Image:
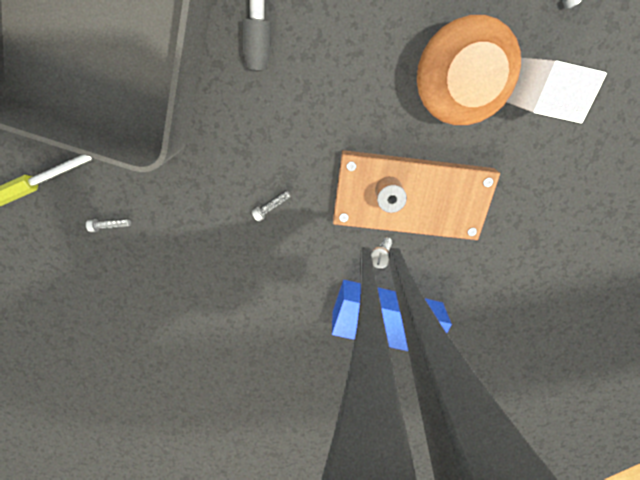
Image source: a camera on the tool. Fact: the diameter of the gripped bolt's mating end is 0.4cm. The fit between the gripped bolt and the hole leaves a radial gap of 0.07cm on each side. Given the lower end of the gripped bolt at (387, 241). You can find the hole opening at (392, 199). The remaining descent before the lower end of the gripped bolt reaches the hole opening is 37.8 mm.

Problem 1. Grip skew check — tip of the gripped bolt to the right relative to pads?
Yes
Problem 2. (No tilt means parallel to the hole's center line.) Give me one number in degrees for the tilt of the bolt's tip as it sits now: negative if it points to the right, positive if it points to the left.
-10°
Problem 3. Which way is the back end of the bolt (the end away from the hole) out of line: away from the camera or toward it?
Toward it
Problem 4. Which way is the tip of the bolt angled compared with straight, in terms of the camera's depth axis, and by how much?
Away from the camera, 16°
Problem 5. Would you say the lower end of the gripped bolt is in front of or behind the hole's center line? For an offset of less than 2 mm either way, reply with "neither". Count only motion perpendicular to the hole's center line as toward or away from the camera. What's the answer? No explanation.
Behind
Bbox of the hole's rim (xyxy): [387, 194, 397, 204]
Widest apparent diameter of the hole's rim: 10 px
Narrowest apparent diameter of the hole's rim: 9 px
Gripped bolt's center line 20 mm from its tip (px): (380, 255)
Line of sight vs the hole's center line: 23 degrees
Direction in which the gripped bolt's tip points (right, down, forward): [0.26, -0.27, 0.93]
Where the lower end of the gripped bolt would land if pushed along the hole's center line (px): (378, 208)
